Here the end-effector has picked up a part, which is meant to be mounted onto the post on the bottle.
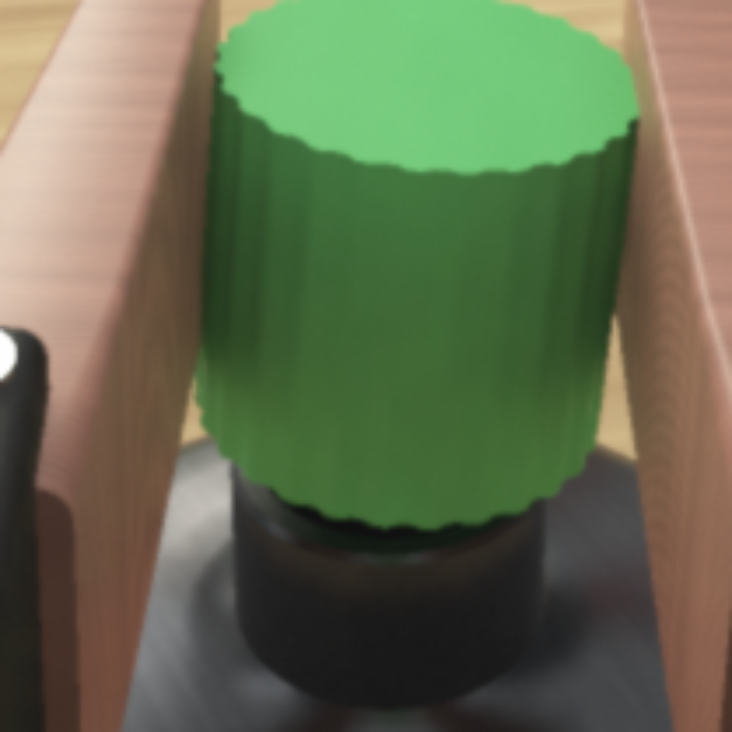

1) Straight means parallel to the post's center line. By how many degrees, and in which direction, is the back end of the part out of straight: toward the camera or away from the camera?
2°, away from the camera
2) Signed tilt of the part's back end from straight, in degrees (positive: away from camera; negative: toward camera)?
+2°
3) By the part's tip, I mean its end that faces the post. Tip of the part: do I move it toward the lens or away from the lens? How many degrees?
Away from the lens, 2°
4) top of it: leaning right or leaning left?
right
